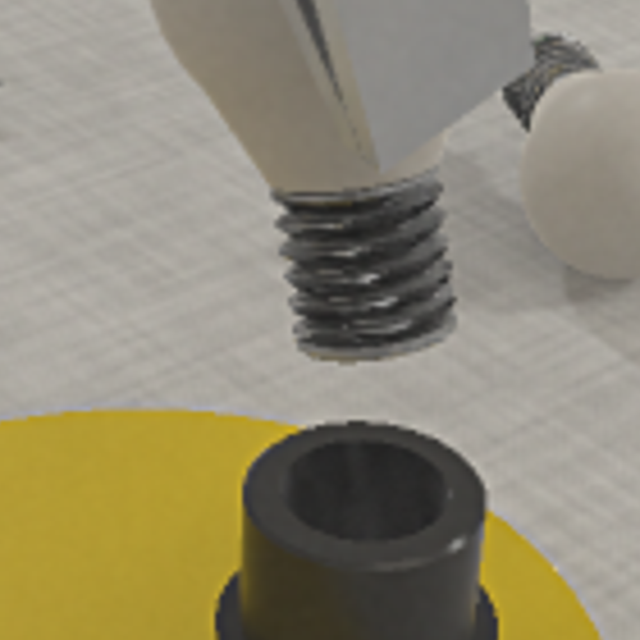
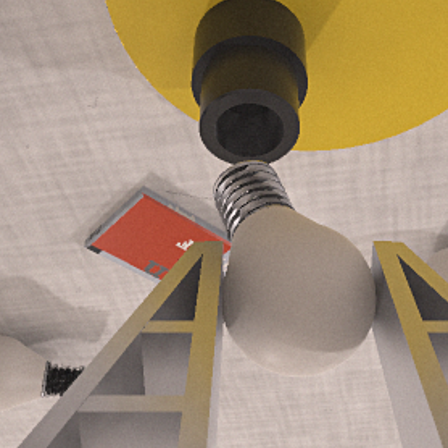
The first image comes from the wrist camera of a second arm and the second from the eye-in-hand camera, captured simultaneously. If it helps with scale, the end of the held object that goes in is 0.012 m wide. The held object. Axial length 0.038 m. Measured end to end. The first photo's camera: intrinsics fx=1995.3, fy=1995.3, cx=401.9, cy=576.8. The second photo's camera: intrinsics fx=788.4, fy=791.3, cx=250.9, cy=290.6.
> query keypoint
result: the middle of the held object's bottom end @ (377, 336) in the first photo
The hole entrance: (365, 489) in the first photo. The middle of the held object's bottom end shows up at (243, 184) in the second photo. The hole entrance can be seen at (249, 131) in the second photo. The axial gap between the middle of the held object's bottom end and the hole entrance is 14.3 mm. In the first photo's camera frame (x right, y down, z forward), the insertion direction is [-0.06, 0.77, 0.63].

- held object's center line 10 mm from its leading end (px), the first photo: (357, 198)
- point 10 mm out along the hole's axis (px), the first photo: (372, 379)
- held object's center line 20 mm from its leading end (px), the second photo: (283, 269)
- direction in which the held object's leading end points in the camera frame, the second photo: [-0.32, -0.74, 0.59]
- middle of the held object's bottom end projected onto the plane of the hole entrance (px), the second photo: (244, 129)
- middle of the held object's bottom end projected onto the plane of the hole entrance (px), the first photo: (367, 497)
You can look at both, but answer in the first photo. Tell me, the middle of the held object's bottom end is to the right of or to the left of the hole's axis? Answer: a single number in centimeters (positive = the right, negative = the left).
0.0
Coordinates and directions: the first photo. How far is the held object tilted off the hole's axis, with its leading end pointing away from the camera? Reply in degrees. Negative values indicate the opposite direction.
-15
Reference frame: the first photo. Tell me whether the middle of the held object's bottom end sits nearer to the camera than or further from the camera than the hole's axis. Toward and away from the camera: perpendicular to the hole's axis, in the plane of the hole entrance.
nearer
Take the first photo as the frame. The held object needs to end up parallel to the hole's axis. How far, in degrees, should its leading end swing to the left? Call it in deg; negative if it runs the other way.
11
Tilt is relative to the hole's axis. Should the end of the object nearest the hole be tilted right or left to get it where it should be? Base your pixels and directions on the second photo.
right
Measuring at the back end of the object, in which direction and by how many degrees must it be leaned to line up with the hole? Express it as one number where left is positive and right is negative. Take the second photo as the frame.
+19°
